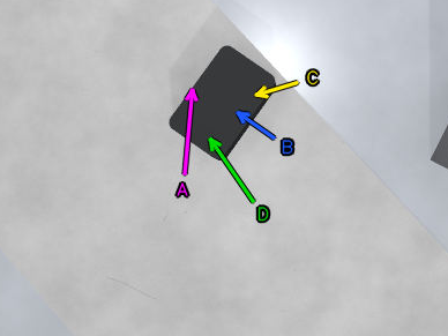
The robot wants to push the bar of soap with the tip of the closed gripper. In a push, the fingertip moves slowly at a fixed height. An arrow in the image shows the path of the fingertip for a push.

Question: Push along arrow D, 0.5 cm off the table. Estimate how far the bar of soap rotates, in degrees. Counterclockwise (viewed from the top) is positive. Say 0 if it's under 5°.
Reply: -22
